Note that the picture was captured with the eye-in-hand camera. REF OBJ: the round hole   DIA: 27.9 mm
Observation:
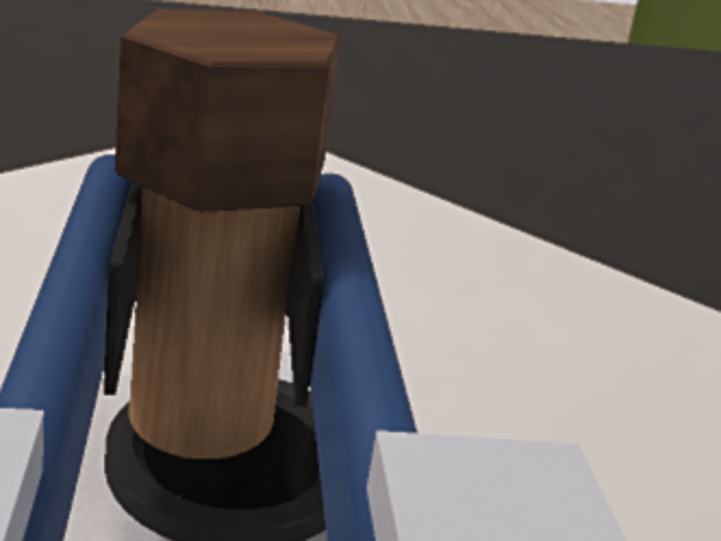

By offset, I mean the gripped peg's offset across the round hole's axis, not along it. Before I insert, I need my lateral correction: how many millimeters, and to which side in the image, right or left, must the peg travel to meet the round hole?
6 mm, right
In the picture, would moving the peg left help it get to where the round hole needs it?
No
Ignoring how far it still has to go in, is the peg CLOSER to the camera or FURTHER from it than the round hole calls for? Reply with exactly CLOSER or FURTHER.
FURTHER
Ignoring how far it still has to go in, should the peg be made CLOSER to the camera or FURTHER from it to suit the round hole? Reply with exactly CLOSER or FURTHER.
CLOSER
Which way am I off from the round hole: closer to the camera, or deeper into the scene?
Deeper into the scene.
